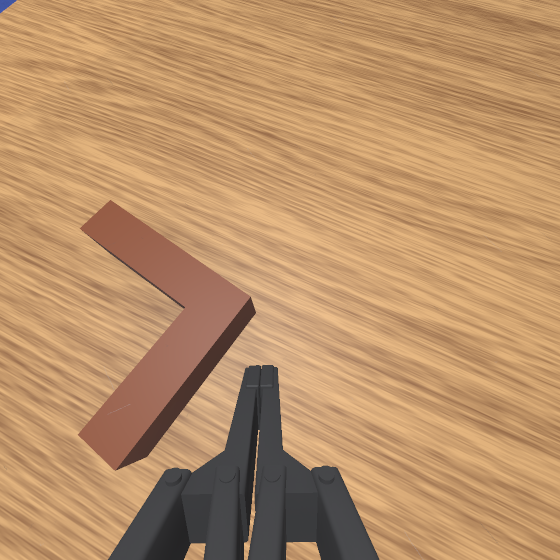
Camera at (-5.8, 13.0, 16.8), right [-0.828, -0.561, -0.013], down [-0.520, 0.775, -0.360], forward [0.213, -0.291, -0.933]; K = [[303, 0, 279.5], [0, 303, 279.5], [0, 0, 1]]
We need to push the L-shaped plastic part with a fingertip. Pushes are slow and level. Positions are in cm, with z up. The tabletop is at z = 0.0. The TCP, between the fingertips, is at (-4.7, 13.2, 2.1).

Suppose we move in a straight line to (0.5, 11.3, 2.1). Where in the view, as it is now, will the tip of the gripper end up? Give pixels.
(201, 293)

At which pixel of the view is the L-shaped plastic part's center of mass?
(169, 313)

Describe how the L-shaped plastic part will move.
It slides, and turns counterclockwise by about 25° (seen from above).

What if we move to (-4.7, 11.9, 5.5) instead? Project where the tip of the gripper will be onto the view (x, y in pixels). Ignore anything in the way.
(275, 353)
